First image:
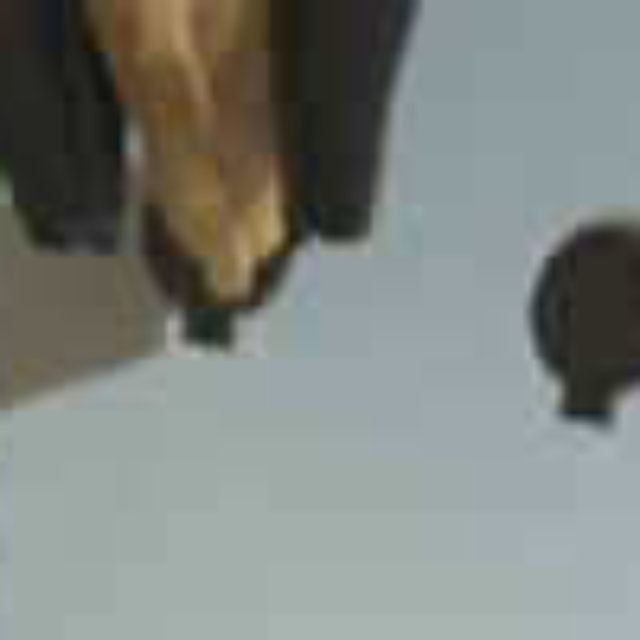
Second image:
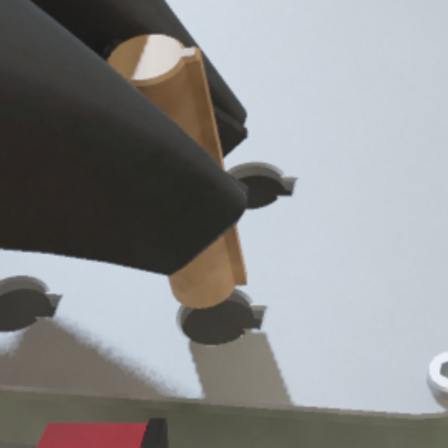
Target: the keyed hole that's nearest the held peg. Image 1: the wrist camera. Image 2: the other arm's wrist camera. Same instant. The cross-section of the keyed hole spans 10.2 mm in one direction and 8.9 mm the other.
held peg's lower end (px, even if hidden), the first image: (229, 187)
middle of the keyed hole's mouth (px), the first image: (215, 228)
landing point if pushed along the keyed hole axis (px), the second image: (209, 308)
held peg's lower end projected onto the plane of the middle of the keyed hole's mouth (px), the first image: (233, 210)
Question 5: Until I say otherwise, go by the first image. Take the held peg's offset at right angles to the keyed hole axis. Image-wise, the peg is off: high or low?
High
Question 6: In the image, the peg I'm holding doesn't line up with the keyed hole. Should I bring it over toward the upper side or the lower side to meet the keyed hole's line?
lower
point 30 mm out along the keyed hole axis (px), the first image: (165, 2)
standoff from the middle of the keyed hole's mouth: 4.0 mm
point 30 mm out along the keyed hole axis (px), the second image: (171, 111)
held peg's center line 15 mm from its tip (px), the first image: (200, 74)
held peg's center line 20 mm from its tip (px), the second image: (171, 156)
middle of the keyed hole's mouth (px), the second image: (215, 315)
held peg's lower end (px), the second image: (204, 285)
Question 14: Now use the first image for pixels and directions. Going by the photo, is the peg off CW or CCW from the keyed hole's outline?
It's off 11° CCW.
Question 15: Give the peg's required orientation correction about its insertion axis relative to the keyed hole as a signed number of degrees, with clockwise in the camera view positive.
11°
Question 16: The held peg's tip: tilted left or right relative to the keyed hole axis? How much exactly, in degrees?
2° right
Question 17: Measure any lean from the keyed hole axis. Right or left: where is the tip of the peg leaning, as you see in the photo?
right
